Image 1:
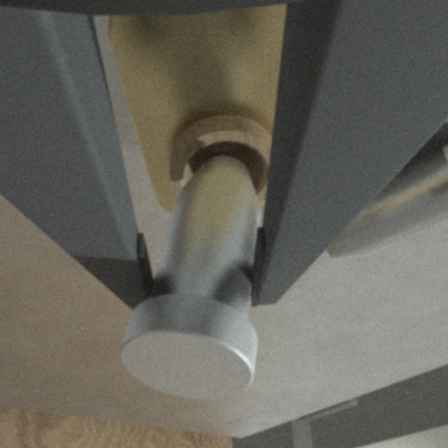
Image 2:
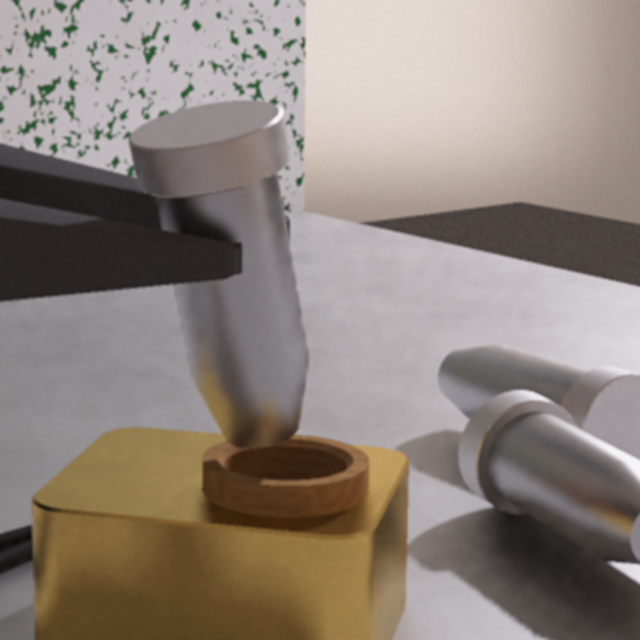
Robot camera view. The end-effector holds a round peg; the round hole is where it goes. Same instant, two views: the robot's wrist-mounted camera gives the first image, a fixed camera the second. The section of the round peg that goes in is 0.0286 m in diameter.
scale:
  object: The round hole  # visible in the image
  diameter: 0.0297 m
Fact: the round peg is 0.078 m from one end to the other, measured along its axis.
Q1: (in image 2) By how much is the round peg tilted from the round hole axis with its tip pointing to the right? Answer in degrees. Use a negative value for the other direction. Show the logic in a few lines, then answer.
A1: Tip at (262, 430)
50 mm back along its center line: (226, 237)
If it were straight, that would be at (263, 226)
The difference has a component of 36.6 px to the left
At about 4.3 px/mm, that's 36.6 / 4.3 = 8.5 mm
Its back end leans asin(8.5 / 50) = 10° that way, so its tip points to the right
Final answer: 10
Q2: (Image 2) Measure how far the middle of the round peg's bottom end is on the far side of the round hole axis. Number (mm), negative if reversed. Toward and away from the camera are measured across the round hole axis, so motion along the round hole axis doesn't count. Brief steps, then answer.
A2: Image 2: tip at (262, 430), round hole at (285, 458)
Image 1: tip at (224, 179), round hole at (224, 178)
Let g be the gap along the axis, d the offset away from image 2's camera, and s the offset to the right in image 2
s ≈ -5.6 mm
In image 2 it looks 6.6 mm out along the axis: 0.95 g + 0.31 d = 6.6
In image 1 it looks 0.1 mm across the axis (right is positive): 0.97 d + 0.23 s = 0.1
Solving: g = 6.5 mm, d = 1.4 mm
Final answer: 1.4
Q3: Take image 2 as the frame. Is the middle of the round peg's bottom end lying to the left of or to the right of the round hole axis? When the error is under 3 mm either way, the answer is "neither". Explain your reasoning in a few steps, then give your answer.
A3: Tip at (262, 430), round hole at (285, 458)
Gap along the axis ≈ 6.5 mm
Pushed straight in, it lands at (262, 456)
Its miss has a component of 23.2 px to the left
Scale that way ≈ 4.16 px/mm
Offset = 23.2 / 4.16 = 5.6 mm
Final answer: Left
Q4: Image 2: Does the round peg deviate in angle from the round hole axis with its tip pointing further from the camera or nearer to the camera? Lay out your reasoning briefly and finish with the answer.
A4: If it were straight, the round peg would be seen about 73° from end-on
It's seen about 65° from end-on
Its back end leans 73 - 65 = 8° nearer to the camera, so its tip points further from the camera
Final answer: Further
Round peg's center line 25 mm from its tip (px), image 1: (214, 228)
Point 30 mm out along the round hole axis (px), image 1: (229, 243)
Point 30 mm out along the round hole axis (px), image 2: (286, 338)
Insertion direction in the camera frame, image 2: [0.01, 0.98, 0.22]
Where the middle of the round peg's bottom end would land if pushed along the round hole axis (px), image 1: (223, 165)
